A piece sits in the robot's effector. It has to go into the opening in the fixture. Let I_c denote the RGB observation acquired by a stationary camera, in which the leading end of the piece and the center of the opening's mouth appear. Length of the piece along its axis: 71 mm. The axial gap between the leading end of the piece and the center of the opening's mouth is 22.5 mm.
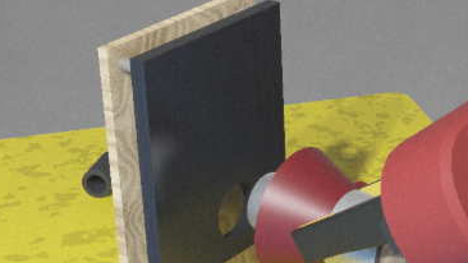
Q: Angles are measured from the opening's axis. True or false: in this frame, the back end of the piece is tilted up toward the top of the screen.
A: False

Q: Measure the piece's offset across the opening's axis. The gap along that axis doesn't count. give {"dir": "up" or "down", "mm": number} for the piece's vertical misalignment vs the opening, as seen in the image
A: {"dir": "up", "mm": 7.1}

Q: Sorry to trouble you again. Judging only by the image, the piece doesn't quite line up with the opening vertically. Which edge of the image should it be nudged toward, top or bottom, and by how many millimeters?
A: Bottom, 7.1 mm

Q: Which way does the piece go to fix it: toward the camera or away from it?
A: Away from the camera, 16.3 mm.
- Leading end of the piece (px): (264, 200)
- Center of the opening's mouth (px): (237, 210)
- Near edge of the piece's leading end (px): (249, 195)
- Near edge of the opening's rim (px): (220, 205)
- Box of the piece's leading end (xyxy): [247, 172, 281, 227]
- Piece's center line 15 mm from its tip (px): (296, 211)
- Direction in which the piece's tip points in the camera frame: [-0.85, -0.30, 0.43]
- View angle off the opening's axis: 54.8°
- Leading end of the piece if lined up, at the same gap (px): (281, 224)
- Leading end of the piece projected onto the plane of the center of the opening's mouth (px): (219, 187)
